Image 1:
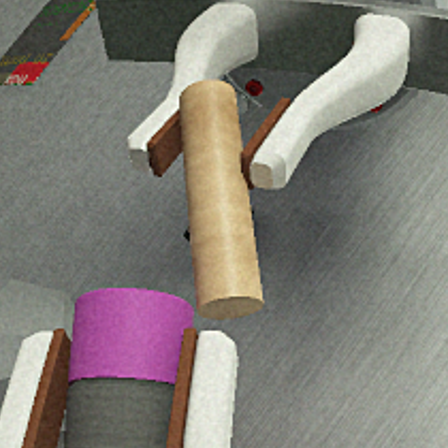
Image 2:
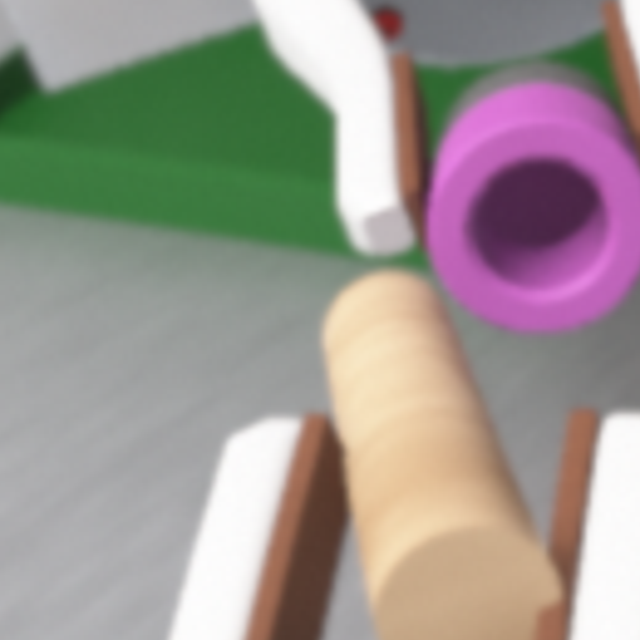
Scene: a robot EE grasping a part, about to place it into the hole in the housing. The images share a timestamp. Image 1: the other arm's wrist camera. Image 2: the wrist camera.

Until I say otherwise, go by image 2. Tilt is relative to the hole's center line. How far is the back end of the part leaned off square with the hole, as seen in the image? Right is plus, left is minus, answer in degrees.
9°
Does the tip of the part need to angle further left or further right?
Further right
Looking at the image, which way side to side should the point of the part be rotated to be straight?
Right
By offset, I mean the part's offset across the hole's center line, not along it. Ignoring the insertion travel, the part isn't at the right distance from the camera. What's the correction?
Bring it closer to the camera.
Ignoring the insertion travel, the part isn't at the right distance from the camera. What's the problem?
It's too far from the camera.
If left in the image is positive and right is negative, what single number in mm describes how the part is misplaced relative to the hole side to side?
+12 mm
